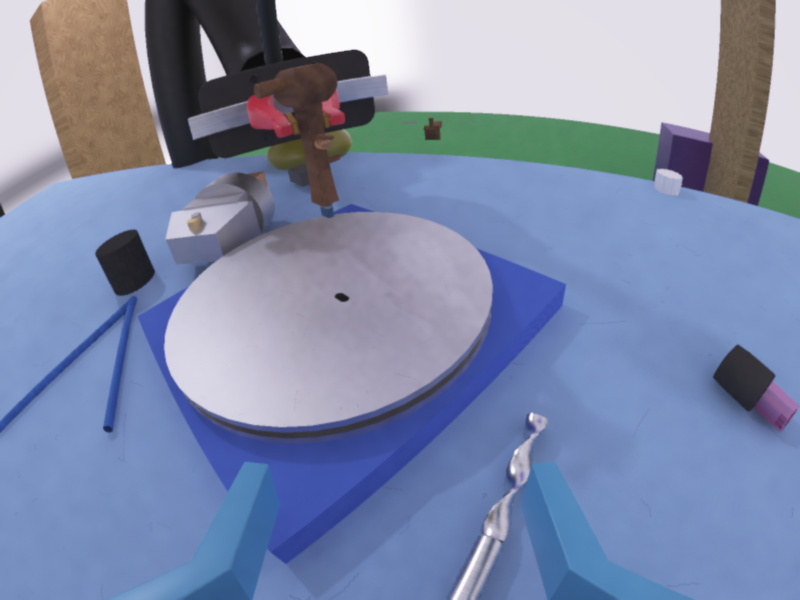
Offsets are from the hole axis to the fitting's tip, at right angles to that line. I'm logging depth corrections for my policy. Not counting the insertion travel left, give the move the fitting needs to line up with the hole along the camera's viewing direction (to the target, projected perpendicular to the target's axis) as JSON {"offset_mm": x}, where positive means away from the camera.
{"offset_mm": -17.4}

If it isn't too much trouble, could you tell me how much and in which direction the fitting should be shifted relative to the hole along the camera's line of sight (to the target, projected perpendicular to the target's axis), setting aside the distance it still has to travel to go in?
17.4 mm toward the camera

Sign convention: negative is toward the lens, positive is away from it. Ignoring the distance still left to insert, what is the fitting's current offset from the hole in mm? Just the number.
17.4

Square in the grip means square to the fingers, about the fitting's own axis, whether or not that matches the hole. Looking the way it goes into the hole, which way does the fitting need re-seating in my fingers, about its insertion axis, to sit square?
Clockwise

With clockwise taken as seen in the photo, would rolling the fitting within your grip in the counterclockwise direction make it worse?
Yes

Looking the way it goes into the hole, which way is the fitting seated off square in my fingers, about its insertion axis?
Counterclockwise
